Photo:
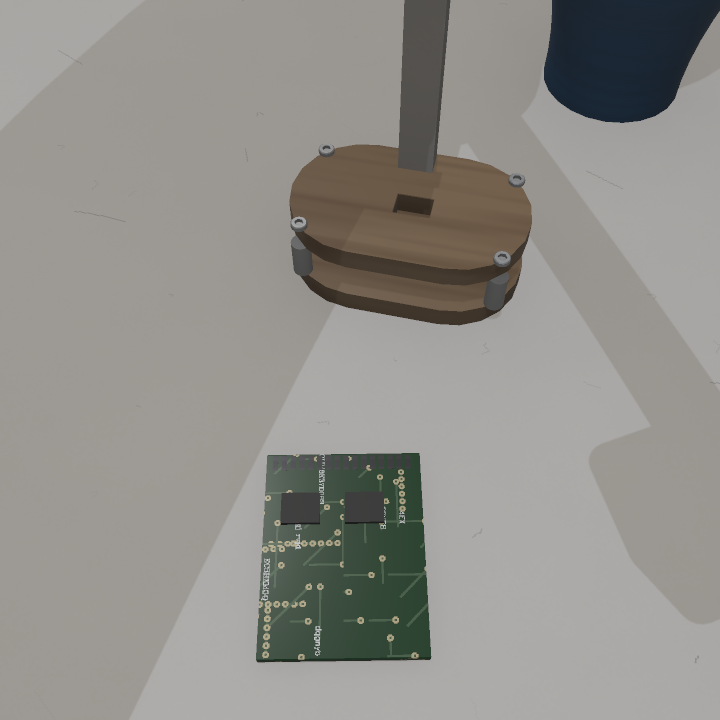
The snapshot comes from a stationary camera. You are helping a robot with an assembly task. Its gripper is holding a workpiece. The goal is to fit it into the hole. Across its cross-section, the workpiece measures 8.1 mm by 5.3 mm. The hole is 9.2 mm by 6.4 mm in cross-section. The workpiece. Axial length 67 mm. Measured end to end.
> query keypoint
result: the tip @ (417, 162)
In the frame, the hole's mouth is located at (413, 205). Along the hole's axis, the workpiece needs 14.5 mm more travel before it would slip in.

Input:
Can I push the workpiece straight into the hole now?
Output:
Yes. It's lined up and straight, so push it straight in.
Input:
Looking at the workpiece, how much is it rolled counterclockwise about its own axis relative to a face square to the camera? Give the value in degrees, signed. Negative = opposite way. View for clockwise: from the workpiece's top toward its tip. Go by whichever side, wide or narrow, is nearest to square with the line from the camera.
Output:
-9
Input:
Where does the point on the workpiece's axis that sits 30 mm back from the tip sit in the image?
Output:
(424, 52)
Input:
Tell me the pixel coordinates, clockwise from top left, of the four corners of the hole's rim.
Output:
(398, 193), (434, 199), (429, 217), (392, 211)
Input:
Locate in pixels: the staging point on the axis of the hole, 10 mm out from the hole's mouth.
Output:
(415, 175)
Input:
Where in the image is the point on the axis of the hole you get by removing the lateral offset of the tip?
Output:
(416, 161)
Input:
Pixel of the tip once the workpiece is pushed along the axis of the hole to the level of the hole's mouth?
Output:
(414, 206)
